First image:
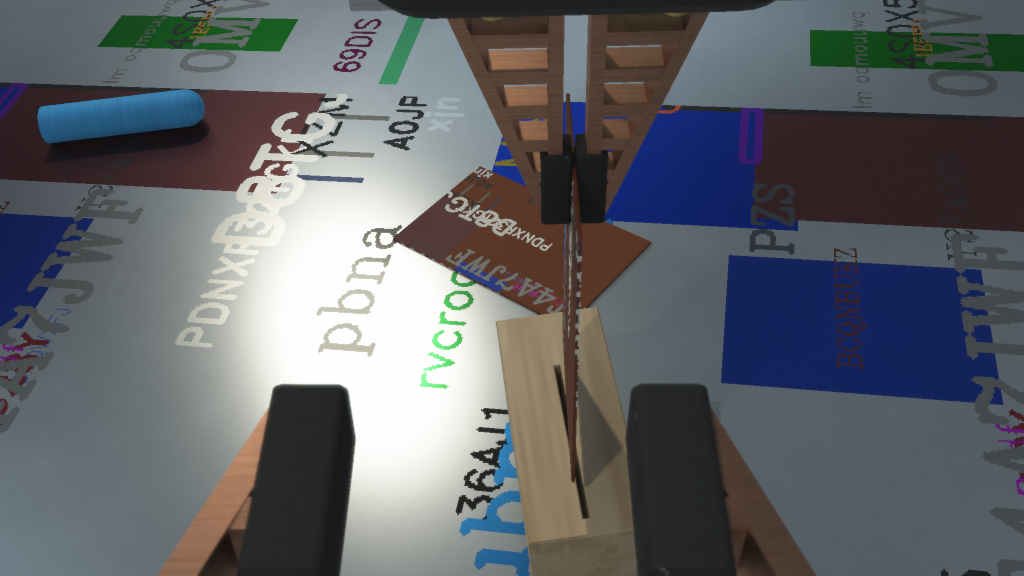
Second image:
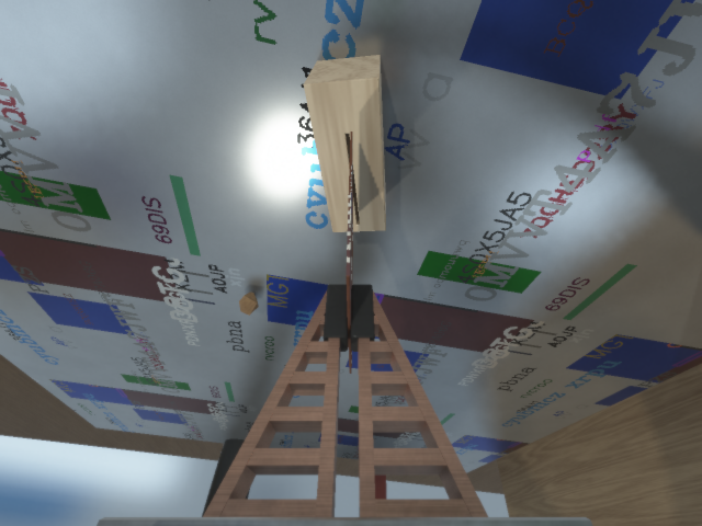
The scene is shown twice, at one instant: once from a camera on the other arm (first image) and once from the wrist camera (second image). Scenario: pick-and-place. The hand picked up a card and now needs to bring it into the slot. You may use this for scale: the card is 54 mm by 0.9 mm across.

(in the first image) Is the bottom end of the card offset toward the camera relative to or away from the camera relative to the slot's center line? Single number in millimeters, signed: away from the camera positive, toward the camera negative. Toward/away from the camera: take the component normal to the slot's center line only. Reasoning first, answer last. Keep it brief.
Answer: The first image: leading end at x=568, y=404, slot at x=570, y=436
The second image: leading end at x=351, y=184, slot at x=353, y=184
Let g be the gap along the axis, d the offset away from the first image's camera, and s the offset to the right in the first image
s ≈ -0.1 mm
In the first image it looks 9.1 mm out along the axis: 0.62 g + 0.79 d = 9.1
In the second image it looks 0.2 mm out along the axis: 0.53 g - 0.84 d - 0.11 s = 0.2
Solving: g = 8.3 mm, d = 5.0 mm
Answer: 5.0

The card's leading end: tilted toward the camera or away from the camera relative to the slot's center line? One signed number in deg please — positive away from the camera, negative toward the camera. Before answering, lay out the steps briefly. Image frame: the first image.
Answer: Leading end at x=568, y=404
50 mm back along its center line: x=571, y=275
If it were straight, that would be at x=558, y=276
The difference has a component of 0.3 px away from the camera
At about 2.76 px/mm, that's 0.3 / 2.76 = 0.1 mm
Its back end leans asin(0.1 / 50) = 0° that way
Answer: 0

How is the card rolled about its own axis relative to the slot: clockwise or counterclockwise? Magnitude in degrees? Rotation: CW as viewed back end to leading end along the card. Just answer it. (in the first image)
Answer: Clockwise, 6°

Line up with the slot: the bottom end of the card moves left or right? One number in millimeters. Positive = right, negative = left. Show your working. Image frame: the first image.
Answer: Leading end at x=568, y=404, slot at x=570, y=436
Gap along the axis ≈ 8.3 mm
Pushed straight in, it lands at x=569, y=423
Its miss has a component of 0.2 px left
Scale that way ≈ 3.52 px/mm
Offset = 0.2 / 3.52 = 0.1 mm
Answer: 0.1
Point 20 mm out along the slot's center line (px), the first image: x=567, y=390
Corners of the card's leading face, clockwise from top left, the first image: x=562, y=338, x=565, y=338, x=574, y=478, x=571, y=478
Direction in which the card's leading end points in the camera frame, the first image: [0.02, 0.72, 0.70]
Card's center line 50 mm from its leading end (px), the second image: x=350, y=253
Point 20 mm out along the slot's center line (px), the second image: x=350, y=206
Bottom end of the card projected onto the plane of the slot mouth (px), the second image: x=353, y=176
